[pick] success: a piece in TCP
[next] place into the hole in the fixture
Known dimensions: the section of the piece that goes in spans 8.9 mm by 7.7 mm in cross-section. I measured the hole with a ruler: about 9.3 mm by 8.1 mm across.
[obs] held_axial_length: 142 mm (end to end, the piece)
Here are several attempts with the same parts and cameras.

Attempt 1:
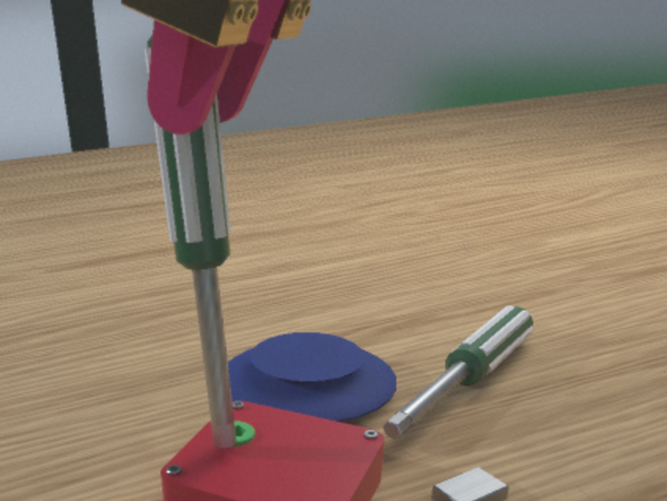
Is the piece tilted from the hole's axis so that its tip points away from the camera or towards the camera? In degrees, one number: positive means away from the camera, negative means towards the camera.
-7

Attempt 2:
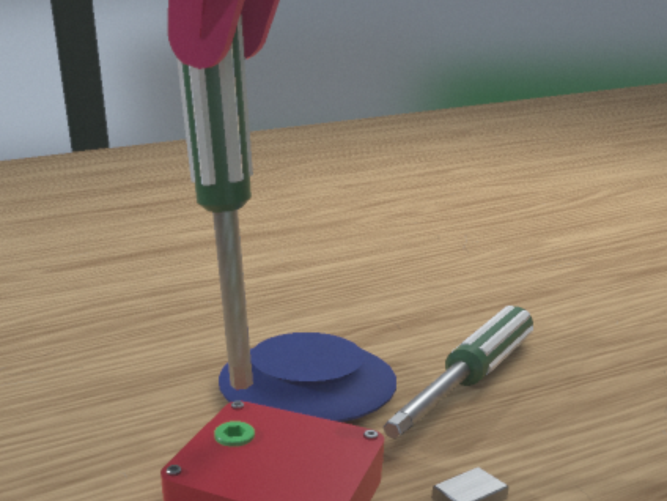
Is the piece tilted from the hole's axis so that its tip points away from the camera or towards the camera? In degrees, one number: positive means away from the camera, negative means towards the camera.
-1

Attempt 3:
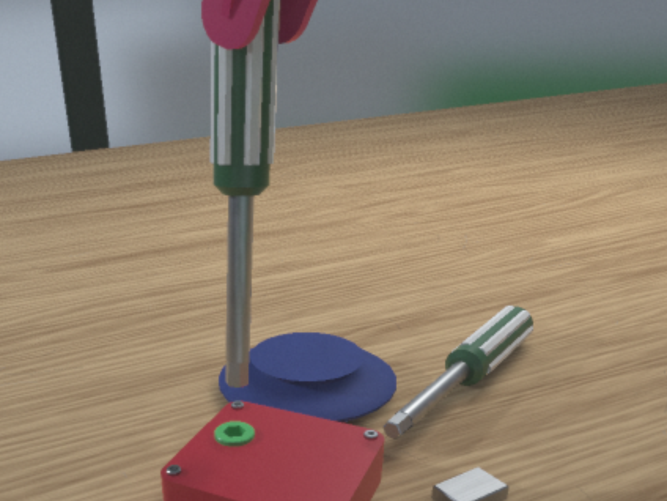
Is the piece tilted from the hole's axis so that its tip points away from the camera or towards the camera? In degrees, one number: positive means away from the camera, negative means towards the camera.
-7

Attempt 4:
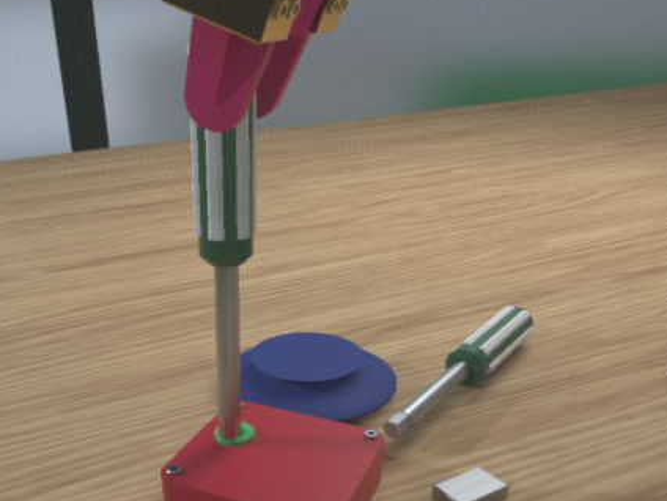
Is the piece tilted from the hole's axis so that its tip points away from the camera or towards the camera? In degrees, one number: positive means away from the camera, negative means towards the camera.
-2

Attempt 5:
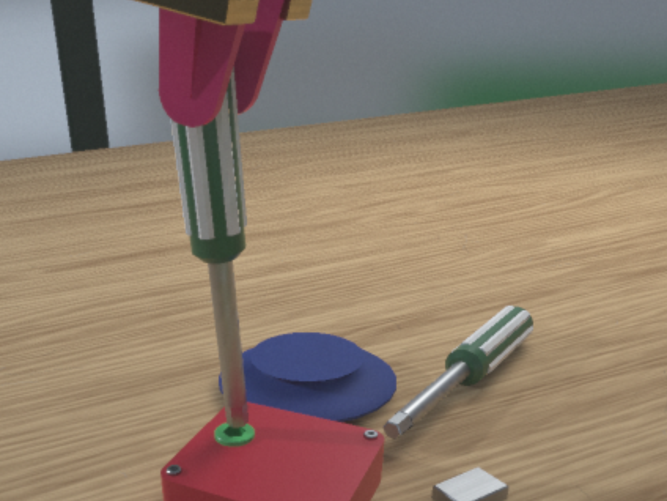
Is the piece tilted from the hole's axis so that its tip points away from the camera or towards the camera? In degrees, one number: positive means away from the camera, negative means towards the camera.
2

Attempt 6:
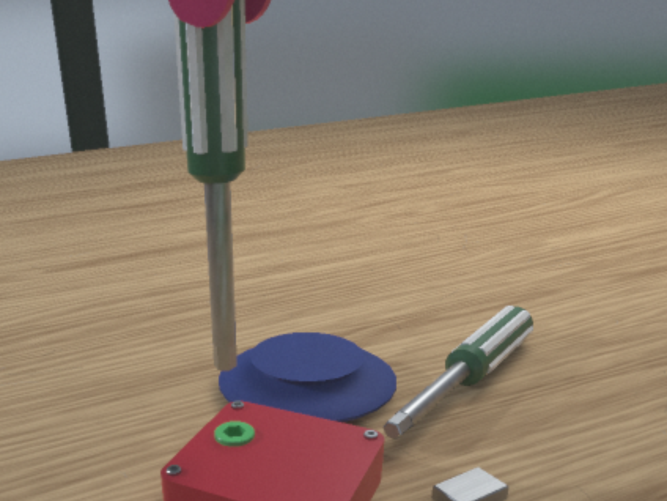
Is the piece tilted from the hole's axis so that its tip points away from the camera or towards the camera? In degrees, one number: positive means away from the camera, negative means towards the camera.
0

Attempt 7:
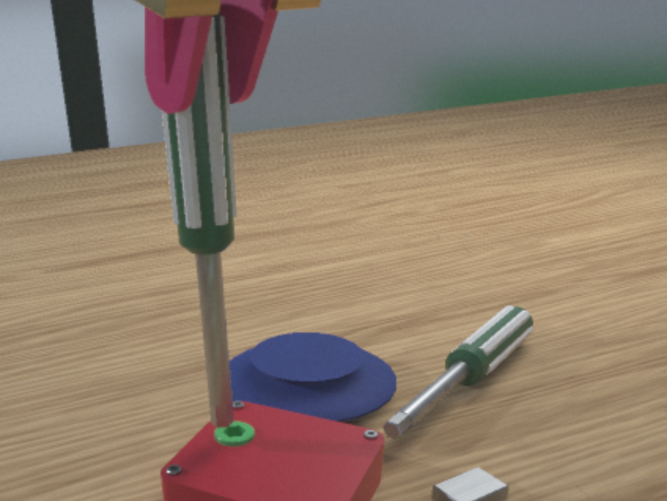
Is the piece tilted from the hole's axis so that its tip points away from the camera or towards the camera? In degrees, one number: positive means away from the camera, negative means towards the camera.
0

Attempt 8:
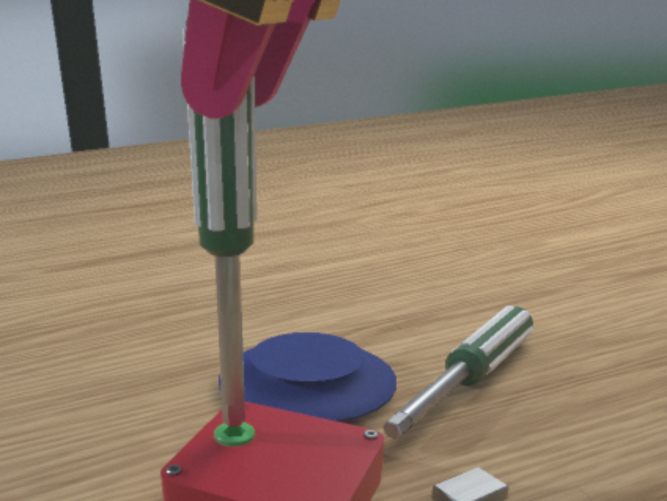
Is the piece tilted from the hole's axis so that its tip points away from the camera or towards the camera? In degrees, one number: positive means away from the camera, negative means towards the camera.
0
